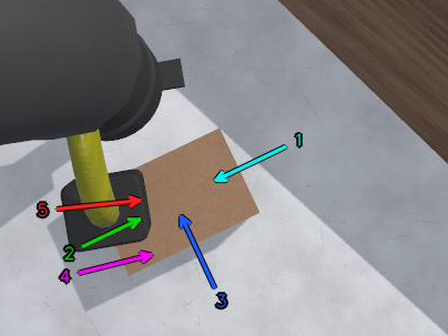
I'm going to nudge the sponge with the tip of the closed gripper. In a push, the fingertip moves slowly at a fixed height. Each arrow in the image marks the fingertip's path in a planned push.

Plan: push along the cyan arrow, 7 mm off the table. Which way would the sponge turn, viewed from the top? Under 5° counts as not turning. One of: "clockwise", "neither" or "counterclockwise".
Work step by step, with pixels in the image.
The push goes from [284, 147] to [216, 180].
In the image, it goes mostly left.
The center of mass is at [175, 200].
The push's line passes through the center of mass.
Pushing left, through the center of mass, slides it with almost no turn.
Answer: neither
